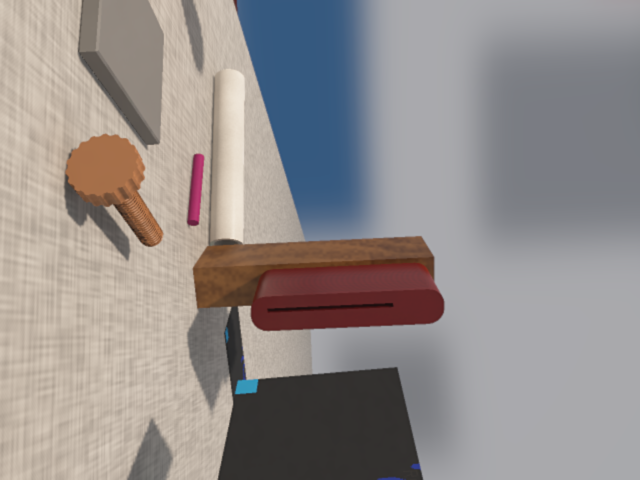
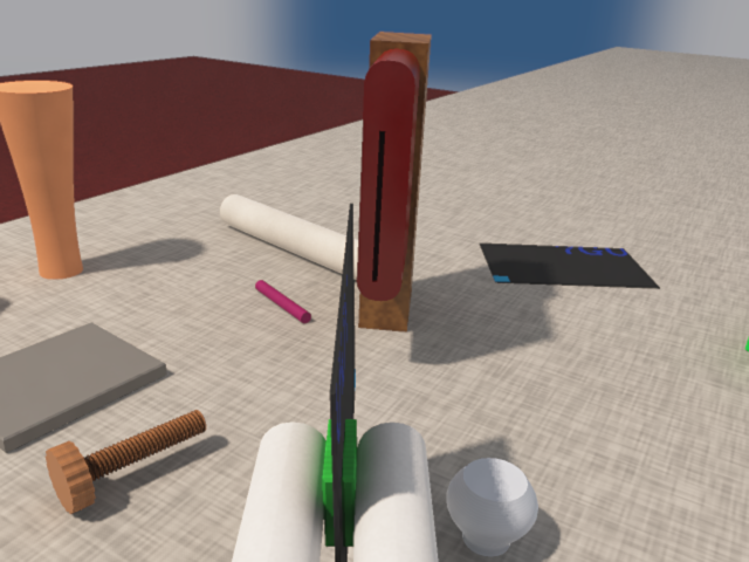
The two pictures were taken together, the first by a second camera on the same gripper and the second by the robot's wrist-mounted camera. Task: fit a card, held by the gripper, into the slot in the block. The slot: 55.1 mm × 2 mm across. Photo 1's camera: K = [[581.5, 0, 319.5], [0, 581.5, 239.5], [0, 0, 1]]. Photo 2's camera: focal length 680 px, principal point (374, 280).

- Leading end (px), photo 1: (317, 374)
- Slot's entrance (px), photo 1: (330, 307)
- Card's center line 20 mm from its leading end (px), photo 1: (317, 412)
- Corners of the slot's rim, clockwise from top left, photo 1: (267, 308), (392, 302), (392, 307), (268, 312)
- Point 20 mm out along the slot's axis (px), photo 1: (331, 326)
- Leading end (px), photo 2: (352, 298)
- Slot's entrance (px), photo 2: (378, 210)
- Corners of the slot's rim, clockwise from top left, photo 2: (379, 131), (385, 132), (377, 281), (371, 281)
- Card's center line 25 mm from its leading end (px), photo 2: (349, 344)
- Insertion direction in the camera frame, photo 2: [0.10, -0.41, 0.91]
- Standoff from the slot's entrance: 60 mm
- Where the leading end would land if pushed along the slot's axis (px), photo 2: (375, 224)
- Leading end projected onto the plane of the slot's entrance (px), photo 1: (318, 306)
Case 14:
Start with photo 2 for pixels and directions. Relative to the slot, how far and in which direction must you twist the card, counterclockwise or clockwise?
Twist it 3° clockwise.
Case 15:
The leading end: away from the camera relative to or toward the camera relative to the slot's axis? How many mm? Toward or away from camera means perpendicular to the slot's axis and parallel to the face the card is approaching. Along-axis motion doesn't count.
Away, 5 mm
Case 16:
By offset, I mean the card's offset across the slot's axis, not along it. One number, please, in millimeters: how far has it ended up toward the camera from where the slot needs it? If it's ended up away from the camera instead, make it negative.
-5 mm
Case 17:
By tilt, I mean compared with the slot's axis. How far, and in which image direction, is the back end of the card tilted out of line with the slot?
6° to the right
